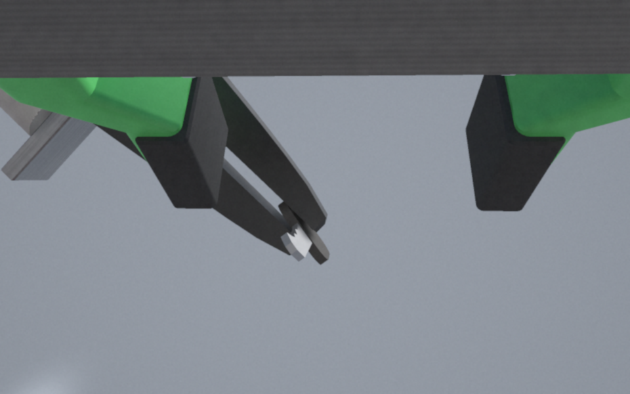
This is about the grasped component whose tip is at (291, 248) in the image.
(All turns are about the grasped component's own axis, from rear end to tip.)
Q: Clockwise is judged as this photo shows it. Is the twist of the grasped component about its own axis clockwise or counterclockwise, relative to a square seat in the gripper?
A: Clockwise

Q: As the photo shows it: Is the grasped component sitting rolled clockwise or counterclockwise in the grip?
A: Clockwise

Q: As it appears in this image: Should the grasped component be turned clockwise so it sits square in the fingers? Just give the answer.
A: No

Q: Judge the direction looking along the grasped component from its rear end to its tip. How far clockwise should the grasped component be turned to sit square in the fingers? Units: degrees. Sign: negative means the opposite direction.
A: 10.2
